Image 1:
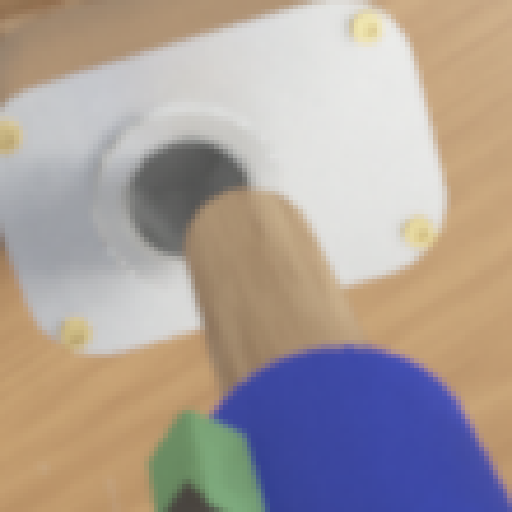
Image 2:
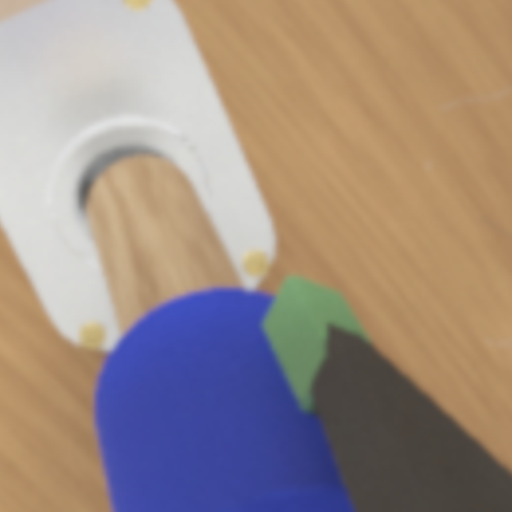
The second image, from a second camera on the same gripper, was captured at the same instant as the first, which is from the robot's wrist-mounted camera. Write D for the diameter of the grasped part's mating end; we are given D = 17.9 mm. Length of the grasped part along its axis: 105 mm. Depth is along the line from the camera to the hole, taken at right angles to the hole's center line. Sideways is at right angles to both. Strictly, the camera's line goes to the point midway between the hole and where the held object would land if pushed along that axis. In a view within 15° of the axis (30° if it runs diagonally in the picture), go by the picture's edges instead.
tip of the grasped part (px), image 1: (250, 250)
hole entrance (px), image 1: (190, 203)
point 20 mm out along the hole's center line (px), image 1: (205, 251)
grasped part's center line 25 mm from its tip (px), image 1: (277, 324)
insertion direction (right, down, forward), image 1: [0.00, -0.53, 0.85]
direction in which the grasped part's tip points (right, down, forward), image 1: [0.00, -0.53, 0.85]
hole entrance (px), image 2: (131, 199)
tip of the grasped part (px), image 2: (143, 208)
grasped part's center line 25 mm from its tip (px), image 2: (167, 270)
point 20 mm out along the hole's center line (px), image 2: (147, 242)
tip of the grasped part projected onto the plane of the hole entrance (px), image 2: (126, 167)
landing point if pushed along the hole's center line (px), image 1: (231, 201)
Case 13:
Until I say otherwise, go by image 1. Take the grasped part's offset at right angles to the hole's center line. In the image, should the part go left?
Yes
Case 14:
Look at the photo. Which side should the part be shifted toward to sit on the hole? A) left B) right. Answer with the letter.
A
